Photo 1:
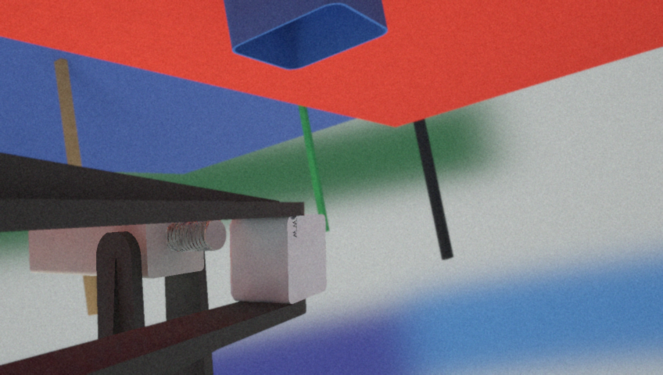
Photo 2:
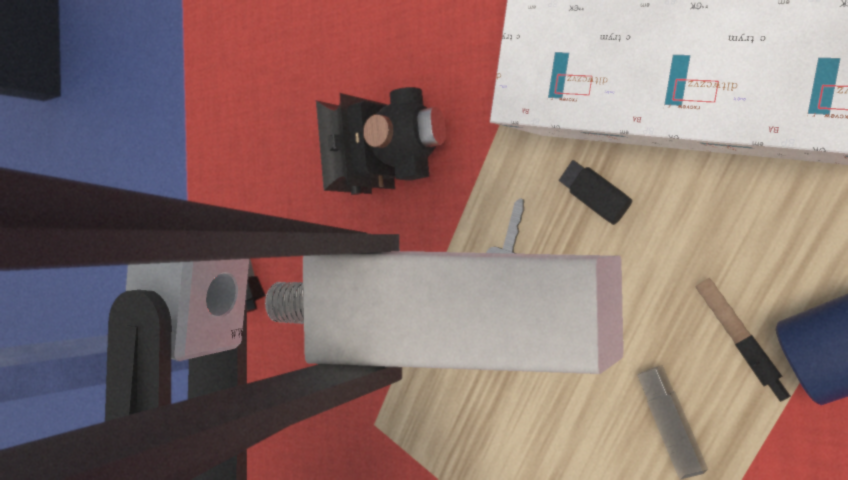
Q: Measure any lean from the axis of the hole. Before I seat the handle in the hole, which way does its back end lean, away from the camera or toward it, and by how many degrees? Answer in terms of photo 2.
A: Toward the camera, by 4.5 degrees.
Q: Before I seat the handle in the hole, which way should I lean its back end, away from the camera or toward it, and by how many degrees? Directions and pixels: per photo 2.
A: Away from the camera, by 4.5 degrees.
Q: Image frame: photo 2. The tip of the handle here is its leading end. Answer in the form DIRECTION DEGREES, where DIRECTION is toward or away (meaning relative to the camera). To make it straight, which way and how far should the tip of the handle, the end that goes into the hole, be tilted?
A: toward 4.5
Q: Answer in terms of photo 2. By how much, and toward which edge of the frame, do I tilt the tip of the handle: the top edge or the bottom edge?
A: 7.8° toward the top edge
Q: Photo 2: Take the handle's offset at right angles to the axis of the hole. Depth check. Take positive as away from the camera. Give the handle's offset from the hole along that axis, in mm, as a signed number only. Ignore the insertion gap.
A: +4.7
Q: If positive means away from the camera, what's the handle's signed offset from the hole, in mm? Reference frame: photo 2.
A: +4.7 mm
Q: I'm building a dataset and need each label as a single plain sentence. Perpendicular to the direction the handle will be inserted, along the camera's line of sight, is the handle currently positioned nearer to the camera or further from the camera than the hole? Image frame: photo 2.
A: It is positioned further from the camera.
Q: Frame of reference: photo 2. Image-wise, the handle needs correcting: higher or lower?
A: Lower
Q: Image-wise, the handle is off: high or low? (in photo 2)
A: High
